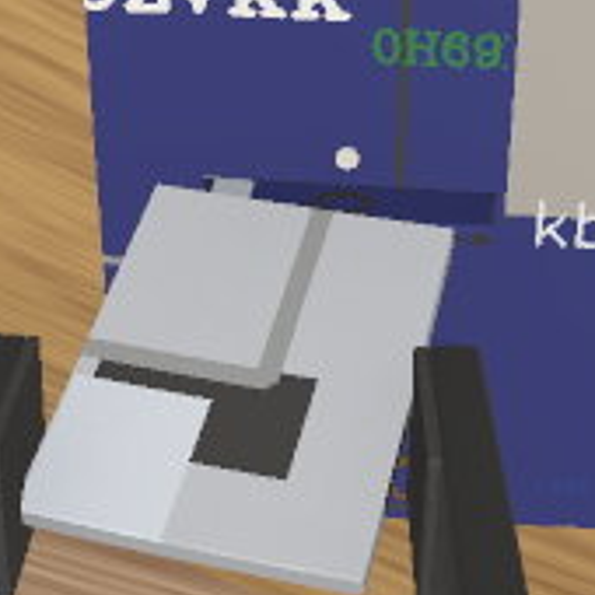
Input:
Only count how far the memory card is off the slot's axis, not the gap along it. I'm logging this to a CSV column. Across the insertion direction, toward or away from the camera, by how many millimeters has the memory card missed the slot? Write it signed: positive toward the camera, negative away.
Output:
5.8
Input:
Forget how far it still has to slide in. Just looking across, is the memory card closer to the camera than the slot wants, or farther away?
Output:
closer
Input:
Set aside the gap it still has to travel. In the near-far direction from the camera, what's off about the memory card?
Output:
It's too near the camera.
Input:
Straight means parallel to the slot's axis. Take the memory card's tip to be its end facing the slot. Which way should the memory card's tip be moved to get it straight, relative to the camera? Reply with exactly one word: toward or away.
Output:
away
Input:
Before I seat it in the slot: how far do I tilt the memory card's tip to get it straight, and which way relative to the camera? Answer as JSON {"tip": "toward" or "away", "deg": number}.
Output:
{"tip": "away", "deg": 15}
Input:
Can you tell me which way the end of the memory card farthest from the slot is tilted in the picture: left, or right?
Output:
Left
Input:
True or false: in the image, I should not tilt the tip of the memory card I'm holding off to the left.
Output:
False
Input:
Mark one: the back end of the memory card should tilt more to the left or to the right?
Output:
right
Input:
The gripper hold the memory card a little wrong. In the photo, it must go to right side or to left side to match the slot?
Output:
Right side
